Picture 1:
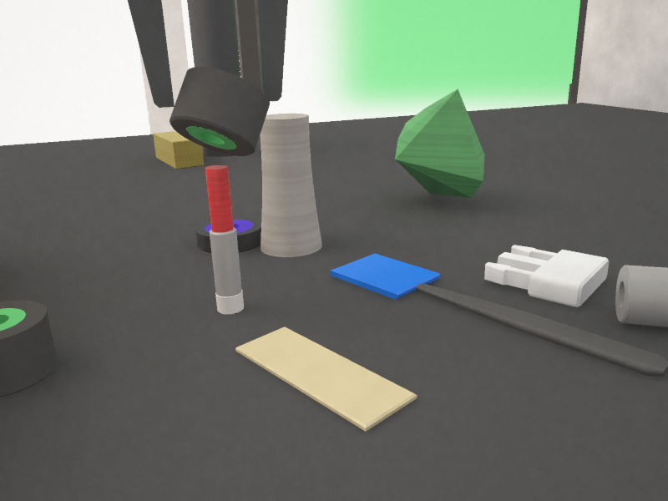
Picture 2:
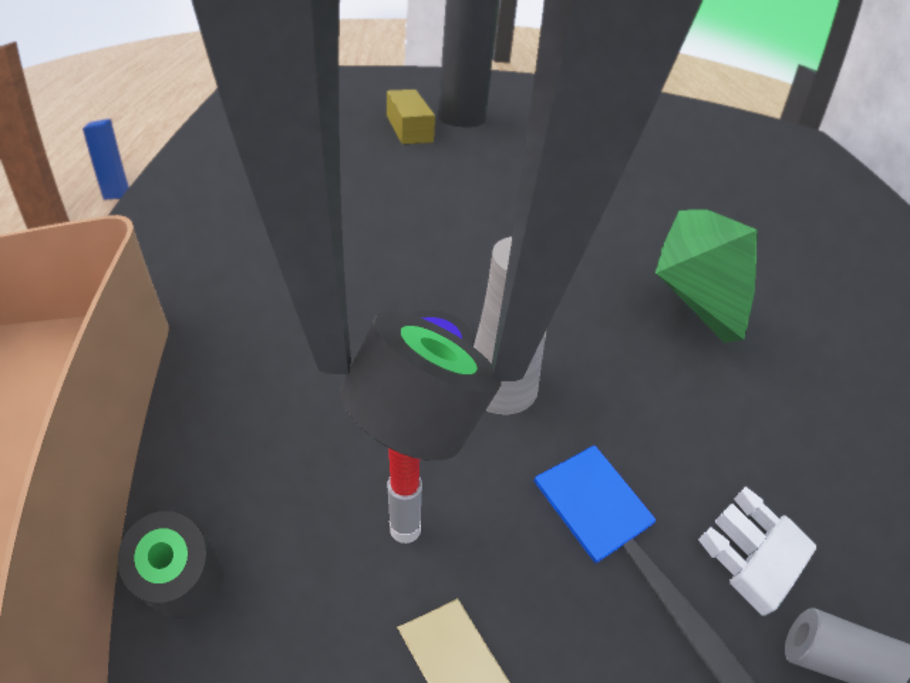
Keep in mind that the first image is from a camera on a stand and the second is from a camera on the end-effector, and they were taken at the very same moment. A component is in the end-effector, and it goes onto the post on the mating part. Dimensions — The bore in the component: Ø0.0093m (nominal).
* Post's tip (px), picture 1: (216, 167)
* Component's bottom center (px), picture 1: (211, 138)
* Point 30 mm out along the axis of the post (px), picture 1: (208, 83)
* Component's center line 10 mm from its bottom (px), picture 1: (220, 113)
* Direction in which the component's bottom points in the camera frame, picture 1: [-0.28, 0.95, -0.16]
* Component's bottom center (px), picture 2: (401, 417)
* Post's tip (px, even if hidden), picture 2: (404, 437)
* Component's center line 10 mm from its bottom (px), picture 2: (420, 383)
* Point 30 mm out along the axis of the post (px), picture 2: (404, 358)
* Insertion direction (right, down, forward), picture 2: [-0.08, 0.70, 0.71]
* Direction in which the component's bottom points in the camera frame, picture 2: [-0.47, 0.83, 0.30]
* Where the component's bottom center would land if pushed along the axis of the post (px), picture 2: (401, 442)
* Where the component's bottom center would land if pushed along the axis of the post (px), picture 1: (214, 168)
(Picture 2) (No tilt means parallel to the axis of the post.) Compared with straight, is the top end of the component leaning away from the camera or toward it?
Away
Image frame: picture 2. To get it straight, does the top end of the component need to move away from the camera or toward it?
Toward
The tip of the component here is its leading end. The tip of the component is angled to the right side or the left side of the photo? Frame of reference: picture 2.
It is angled to the left side.
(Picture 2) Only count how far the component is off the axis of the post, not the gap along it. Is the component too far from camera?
No
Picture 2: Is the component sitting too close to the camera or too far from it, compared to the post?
Too close
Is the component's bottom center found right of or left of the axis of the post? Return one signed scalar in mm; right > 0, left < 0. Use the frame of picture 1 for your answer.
-0.6
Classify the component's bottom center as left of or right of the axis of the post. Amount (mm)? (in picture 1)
0.6 mm left
